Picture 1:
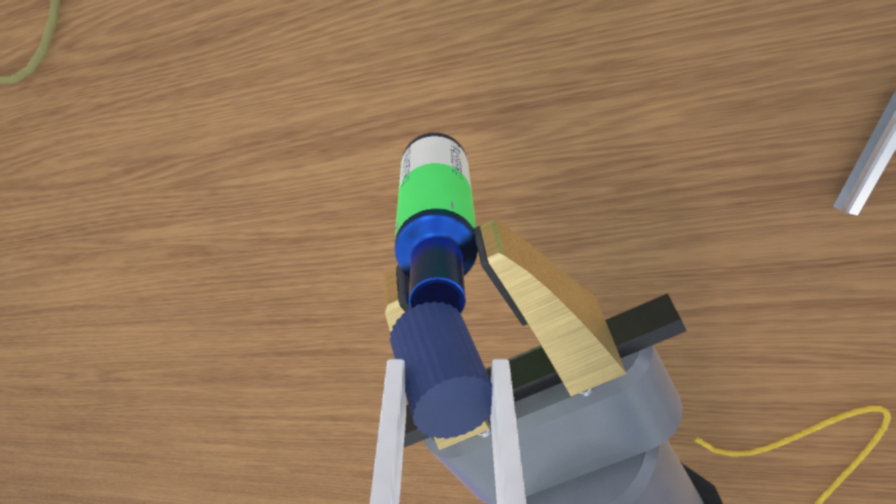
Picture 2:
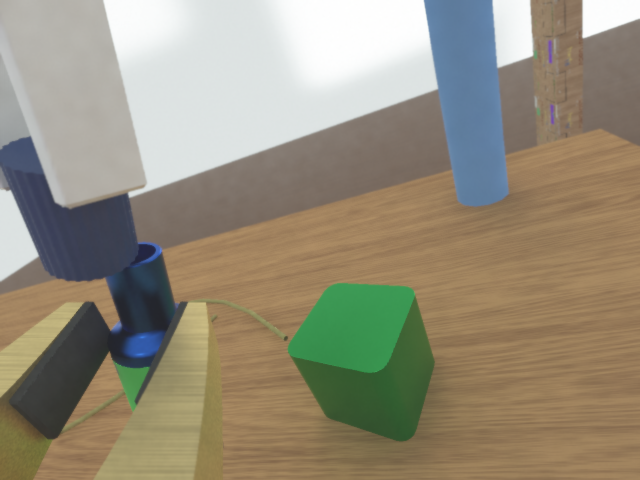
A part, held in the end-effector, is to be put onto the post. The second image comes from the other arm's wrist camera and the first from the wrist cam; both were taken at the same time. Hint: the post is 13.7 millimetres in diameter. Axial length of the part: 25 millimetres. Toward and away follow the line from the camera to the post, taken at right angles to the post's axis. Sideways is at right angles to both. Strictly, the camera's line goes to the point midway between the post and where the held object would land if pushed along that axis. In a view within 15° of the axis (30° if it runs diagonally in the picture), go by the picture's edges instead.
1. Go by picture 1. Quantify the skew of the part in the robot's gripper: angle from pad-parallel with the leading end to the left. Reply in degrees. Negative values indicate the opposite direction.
15.3

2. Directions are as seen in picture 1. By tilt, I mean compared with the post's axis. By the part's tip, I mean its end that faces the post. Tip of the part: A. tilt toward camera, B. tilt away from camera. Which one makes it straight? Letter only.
B

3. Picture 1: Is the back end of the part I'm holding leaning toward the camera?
No.

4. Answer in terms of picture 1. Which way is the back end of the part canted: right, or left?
It's canted right.

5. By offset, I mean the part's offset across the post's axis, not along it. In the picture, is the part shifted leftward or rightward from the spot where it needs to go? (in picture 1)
It's shifted leftward.

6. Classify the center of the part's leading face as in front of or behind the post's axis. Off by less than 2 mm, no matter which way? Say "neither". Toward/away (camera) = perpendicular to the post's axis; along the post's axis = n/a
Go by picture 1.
behind
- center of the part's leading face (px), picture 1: (427,332)
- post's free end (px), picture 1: (437,301)
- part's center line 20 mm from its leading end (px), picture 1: (449,391)
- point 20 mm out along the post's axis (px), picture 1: (438,356)
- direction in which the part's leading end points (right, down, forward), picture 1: [-0.26, -0.55, 0.80]
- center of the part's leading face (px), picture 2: (93,253)
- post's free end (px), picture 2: (131,254)
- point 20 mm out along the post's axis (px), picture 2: (107,174)
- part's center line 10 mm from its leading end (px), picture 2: (82,217)
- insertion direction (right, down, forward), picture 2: [0.00, 0.89, 0.46]
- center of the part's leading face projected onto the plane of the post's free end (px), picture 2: (97,264)
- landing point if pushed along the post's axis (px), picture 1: (427,325)

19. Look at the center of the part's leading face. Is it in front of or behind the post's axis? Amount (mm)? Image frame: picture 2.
in front, 1 mm
